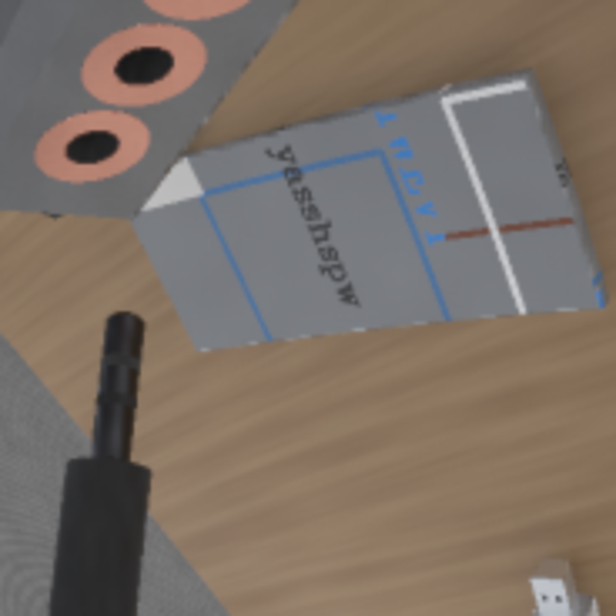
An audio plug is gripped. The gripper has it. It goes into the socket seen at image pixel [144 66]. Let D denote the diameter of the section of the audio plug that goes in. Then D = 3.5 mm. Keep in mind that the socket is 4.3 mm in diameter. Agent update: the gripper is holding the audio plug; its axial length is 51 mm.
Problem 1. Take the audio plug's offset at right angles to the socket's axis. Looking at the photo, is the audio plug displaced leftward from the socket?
Yes
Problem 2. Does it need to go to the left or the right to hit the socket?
right
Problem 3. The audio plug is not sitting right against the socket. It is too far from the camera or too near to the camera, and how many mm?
Too far from the camera, by 26.4 mm.
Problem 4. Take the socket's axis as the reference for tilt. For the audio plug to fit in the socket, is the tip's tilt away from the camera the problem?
No
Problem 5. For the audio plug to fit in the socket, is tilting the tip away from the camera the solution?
Yes
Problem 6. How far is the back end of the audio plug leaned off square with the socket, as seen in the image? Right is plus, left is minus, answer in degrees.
-19°
